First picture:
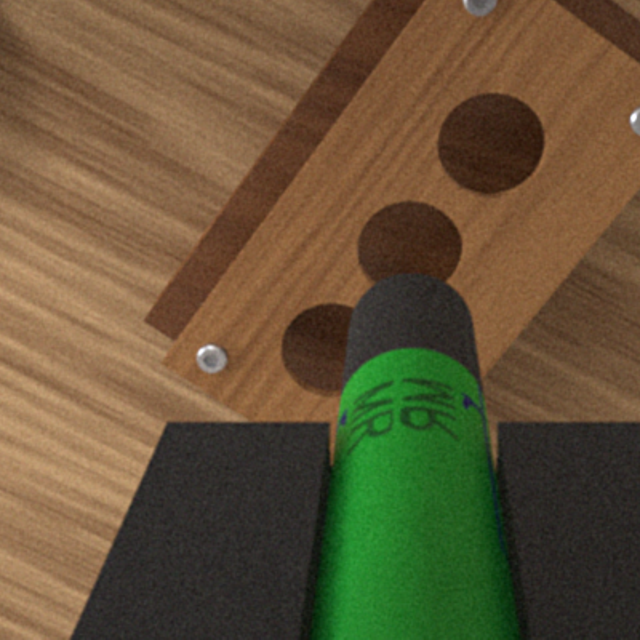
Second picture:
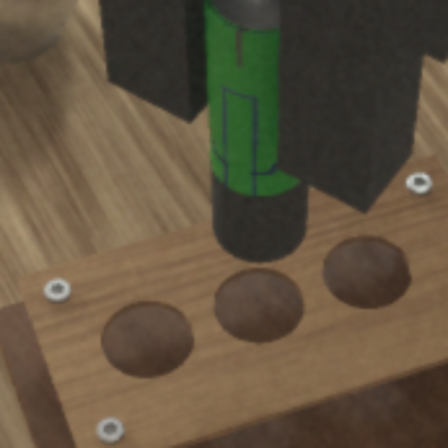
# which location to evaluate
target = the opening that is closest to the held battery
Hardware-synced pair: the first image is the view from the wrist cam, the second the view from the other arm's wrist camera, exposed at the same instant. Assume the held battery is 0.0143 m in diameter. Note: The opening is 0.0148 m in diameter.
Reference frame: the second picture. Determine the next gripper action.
It's lined up and straight, so guide it straight in.
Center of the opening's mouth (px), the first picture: [409, 251]
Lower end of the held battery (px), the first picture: [411, 329]
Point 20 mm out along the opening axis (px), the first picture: [410, 321]
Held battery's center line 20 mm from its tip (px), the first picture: [412, 436]
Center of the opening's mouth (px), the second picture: [259, 304]
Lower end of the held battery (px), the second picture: [259, 226]
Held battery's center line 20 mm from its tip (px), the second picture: [260, 142]
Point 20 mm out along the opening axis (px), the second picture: [259, 231]
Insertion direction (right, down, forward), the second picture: [-0.03, 0.53, 0.85]
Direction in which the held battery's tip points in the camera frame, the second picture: [-0.03, 0.53, 0.85]
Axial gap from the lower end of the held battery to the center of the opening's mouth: 21.6 mm
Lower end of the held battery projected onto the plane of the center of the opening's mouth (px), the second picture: [259, 305]
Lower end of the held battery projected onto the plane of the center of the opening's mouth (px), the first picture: [411, 251]
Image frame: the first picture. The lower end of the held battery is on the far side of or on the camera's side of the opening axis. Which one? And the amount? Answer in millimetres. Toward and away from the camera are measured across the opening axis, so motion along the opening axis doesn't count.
0.1 mm to the far side
